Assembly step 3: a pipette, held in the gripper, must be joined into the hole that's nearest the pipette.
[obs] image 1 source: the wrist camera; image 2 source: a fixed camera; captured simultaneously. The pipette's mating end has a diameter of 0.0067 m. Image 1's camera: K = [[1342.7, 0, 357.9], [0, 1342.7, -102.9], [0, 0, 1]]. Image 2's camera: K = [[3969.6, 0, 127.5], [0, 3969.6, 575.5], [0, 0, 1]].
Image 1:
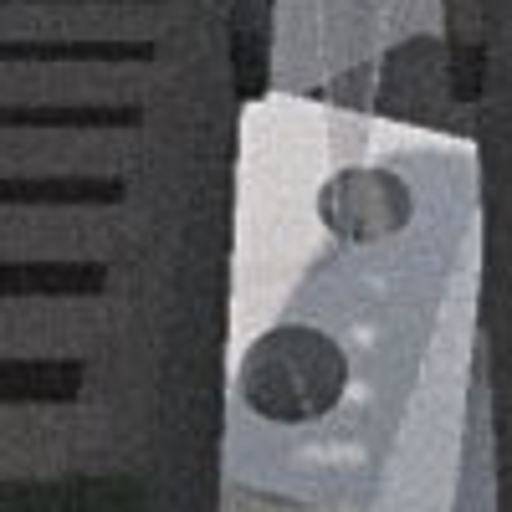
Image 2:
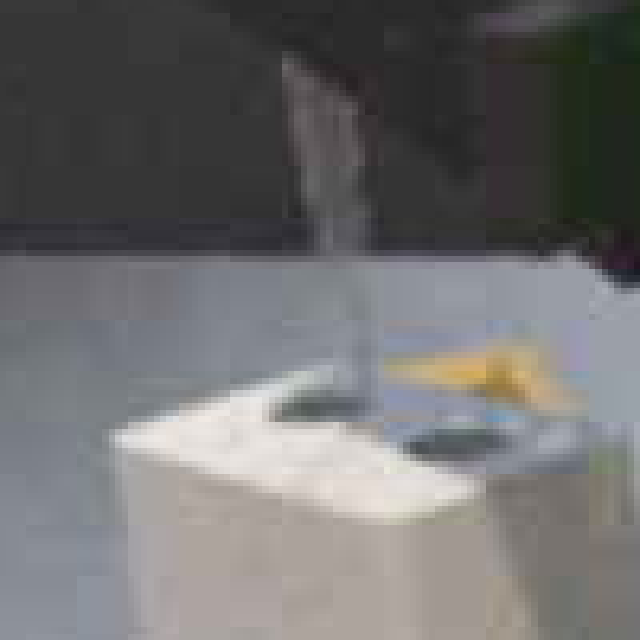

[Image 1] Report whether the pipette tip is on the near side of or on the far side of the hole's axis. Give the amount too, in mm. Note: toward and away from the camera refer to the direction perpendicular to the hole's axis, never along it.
6.0 mm to the near side

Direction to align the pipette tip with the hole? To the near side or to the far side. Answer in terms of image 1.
Far side

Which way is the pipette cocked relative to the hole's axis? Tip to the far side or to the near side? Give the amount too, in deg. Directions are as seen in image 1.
1° to the near side

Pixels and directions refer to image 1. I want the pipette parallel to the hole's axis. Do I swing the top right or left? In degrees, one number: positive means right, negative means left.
-1

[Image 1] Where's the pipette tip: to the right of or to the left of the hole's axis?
Left

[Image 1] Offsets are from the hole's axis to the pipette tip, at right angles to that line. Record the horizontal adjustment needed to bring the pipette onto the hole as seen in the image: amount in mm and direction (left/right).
1.8 mm right
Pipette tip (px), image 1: x=344, y=246
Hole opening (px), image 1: x=364, y=203
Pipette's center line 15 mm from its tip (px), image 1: x=348, y=131
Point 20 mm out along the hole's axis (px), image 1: x=368, y=51
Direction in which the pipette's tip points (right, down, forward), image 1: [-0.03, 0.81, 0.59]
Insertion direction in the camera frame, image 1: [-0.01, 0.80, 0.60]
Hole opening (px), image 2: x=320, y=409
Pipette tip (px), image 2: x=363, y=408
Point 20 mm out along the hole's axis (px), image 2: x=290, y=182
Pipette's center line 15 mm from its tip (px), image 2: x=340, y=235
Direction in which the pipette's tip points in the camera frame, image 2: [0.15, 0.95, 0.28]
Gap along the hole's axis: 1.0 mm
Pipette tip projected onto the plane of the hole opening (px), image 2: x=365, y=420
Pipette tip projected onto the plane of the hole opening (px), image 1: x=344, y=254

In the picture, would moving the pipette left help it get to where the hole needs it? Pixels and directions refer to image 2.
Yes
